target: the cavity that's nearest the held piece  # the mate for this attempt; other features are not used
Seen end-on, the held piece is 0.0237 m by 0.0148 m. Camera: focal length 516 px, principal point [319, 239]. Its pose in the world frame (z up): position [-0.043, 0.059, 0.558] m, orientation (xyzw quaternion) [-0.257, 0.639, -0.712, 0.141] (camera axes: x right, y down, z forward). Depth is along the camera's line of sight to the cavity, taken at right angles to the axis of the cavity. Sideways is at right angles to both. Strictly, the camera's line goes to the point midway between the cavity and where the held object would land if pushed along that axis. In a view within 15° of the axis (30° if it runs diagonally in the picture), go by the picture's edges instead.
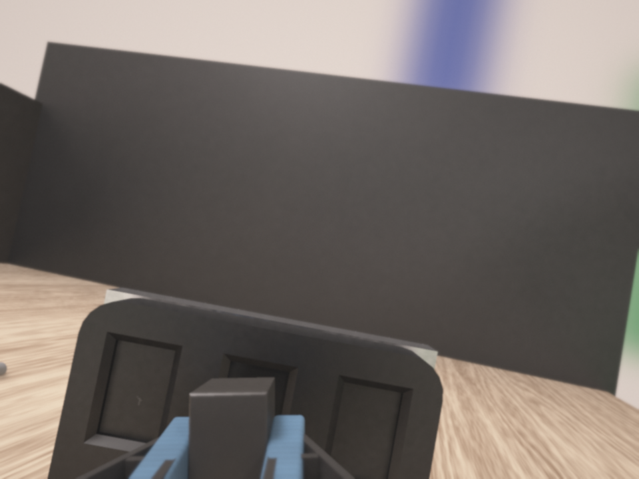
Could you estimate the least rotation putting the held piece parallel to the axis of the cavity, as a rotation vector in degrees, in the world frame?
[-4, -3, 1]
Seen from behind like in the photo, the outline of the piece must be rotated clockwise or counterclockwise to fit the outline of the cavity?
clockwise
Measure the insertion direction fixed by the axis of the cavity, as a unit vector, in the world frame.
[0.56, -0.83, 0.00]
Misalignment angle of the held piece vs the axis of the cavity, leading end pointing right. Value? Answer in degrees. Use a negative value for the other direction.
2
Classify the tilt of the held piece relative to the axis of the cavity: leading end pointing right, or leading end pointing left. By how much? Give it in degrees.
2° right
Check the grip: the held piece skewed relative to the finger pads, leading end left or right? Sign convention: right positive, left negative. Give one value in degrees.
-1
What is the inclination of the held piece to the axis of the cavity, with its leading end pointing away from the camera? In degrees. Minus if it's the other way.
5
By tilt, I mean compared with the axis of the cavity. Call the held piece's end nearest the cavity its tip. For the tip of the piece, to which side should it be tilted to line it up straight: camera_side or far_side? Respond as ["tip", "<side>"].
["tip", "camera_side"]
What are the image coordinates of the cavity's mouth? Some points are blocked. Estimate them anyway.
[250, 415]
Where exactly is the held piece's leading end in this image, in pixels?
[243, 429]
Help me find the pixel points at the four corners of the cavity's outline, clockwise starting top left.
[229, 362], [289, 373], [271, 469], [210, 458]
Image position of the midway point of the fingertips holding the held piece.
[239, 433]
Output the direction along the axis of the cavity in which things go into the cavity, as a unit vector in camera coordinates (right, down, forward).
[-0.03, 0.05, 1.00]
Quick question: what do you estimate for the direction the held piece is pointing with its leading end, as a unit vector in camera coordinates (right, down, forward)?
[-0.02, 0.14, 0.99]
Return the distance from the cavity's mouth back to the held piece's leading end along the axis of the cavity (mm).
11
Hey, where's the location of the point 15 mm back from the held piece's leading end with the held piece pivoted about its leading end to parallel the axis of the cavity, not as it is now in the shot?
[234, 453]
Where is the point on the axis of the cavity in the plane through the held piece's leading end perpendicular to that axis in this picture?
[245, 429]
